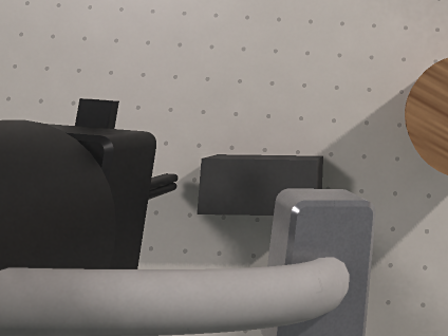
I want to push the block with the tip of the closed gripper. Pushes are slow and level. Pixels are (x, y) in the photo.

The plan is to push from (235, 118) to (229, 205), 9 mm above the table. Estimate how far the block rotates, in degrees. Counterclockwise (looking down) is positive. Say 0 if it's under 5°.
44
